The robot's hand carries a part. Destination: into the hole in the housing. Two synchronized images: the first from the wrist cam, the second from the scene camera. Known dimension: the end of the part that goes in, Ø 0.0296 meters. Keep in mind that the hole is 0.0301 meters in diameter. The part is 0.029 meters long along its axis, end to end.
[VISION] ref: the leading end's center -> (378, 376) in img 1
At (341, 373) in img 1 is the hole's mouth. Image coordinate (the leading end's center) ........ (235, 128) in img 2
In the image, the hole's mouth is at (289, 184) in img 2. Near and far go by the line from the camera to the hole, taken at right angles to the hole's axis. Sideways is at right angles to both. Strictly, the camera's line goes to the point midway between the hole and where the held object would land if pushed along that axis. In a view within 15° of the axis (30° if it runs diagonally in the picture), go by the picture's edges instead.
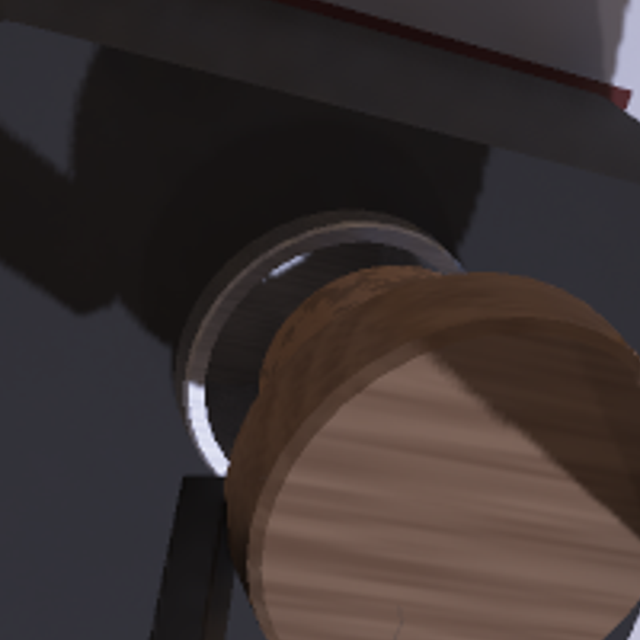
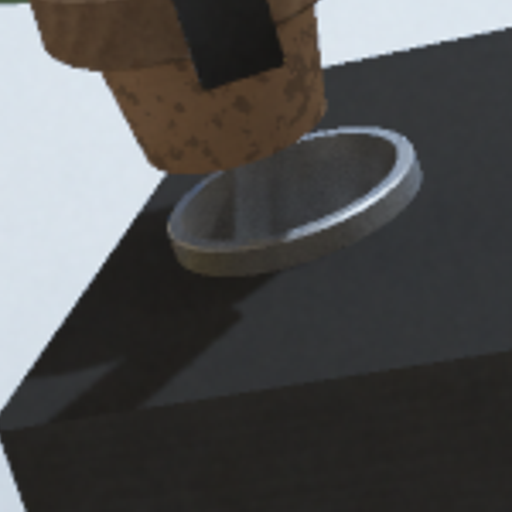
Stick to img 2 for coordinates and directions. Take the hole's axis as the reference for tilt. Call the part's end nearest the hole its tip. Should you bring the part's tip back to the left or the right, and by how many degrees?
The right, 1.8°
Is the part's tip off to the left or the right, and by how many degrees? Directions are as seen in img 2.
The left, 1.8°
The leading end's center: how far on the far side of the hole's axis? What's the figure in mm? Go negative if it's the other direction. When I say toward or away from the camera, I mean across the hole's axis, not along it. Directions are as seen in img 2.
1
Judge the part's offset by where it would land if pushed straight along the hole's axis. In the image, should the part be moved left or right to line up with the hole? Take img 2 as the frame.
Right
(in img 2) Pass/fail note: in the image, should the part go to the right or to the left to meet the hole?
To the right
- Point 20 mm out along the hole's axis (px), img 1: (413, 464)
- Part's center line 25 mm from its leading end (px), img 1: (465, 510)
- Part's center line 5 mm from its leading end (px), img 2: (225, 93)
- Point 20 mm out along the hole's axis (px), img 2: (242, 45)
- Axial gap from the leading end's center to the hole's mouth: 9 mm
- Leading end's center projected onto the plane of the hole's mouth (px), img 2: (257, 194)
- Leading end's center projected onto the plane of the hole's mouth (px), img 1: (345, 336)
